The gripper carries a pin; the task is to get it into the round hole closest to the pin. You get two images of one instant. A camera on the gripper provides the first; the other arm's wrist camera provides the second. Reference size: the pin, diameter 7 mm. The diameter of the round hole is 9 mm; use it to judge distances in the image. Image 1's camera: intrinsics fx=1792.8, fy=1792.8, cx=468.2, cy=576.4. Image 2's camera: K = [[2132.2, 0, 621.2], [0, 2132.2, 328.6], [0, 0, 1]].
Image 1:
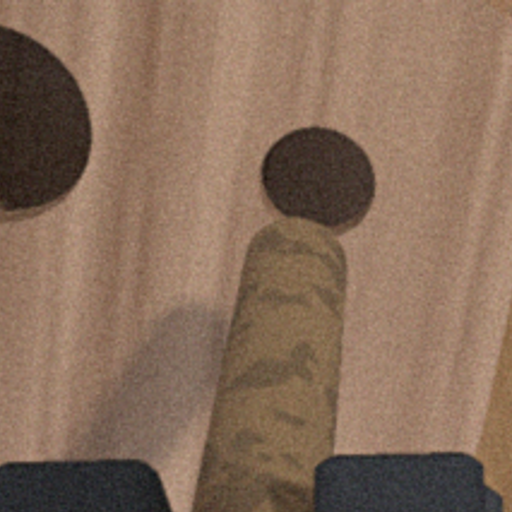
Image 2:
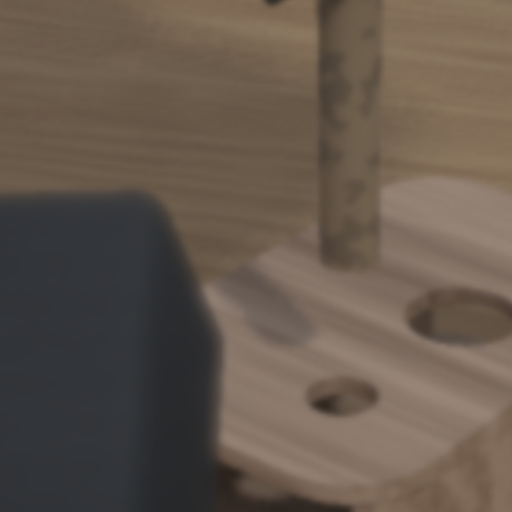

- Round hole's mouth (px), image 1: [317, 184]
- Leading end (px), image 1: [296, 267]
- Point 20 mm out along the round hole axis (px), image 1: [301, 282]
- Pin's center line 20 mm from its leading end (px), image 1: [277, 395]
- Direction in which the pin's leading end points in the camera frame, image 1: [-0.03, -0.52, 0.85]
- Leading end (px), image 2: [349, 258]
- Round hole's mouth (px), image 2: [342, 396]
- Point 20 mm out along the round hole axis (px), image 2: [342, 251]
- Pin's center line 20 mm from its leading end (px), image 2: [349, 102]
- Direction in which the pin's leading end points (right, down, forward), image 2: [-0.07, 0.86, 0.51]
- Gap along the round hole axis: 19.0 mm
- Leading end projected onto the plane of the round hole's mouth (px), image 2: [348, 396]
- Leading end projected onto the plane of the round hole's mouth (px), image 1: [311, 175]
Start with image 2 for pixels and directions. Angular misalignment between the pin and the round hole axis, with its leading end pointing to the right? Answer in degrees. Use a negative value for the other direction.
0
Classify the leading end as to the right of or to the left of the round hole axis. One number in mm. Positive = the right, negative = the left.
0.8
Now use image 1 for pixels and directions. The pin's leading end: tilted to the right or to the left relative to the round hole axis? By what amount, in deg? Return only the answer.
0 degrees
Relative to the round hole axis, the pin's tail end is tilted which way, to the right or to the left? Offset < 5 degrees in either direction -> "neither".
neither
